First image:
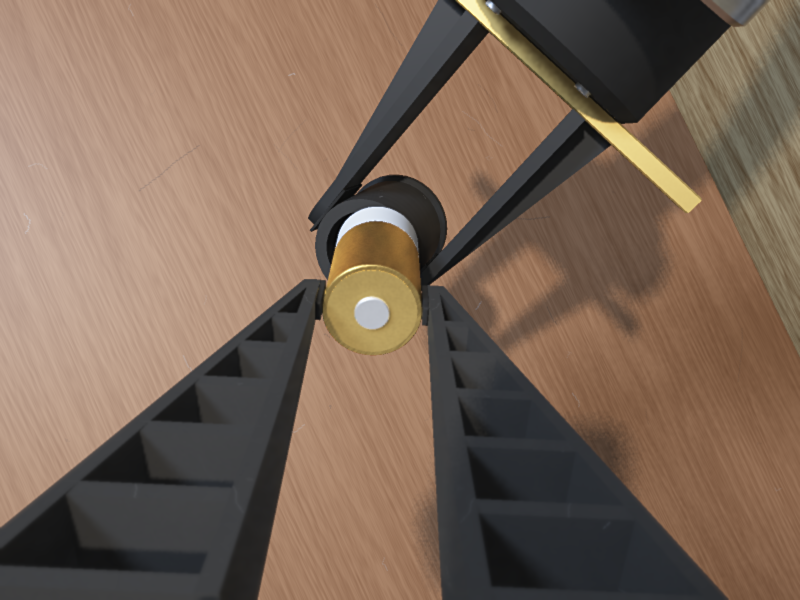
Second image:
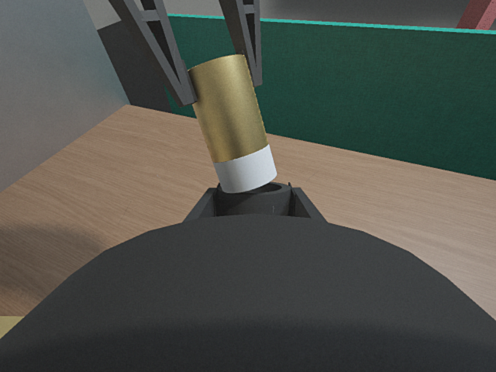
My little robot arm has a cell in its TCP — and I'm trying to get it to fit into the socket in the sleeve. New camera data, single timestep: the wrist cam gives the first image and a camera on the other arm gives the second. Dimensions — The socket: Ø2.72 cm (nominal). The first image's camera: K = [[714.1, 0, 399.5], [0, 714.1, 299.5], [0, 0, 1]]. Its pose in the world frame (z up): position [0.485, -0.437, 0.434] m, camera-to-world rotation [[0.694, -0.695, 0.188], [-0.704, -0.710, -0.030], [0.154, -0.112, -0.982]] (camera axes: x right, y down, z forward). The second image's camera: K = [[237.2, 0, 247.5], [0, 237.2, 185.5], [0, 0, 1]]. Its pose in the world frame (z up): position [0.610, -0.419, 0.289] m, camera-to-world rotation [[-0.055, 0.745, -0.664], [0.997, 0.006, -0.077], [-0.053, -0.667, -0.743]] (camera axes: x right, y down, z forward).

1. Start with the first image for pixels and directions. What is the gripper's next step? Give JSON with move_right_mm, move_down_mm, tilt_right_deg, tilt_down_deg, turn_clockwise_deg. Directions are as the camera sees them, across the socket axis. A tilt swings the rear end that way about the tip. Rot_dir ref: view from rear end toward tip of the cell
{"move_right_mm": -6.1, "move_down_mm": 3.9, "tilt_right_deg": -17, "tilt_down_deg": -4, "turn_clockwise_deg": 0}
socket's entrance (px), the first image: (364, 251)
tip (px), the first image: (377, 245)
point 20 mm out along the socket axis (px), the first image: (341, 269)
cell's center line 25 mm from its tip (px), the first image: (375, 275)
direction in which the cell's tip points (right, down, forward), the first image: [0.00, -0.42, 0.91]
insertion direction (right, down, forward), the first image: [0.30, -0.33, 0.89]
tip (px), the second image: (249, 181)
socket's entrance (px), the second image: (254, 186)
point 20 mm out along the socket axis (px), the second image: (254, 145)
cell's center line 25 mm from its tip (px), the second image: (232, 128)
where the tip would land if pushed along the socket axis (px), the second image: (249, 189)
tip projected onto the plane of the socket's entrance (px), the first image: (381, 242)
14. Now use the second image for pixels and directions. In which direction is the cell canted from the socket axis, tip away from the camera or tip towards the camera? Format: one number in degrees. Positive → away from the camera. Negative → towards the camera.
8
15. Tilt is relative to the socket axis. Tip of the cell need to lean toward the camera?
Yes
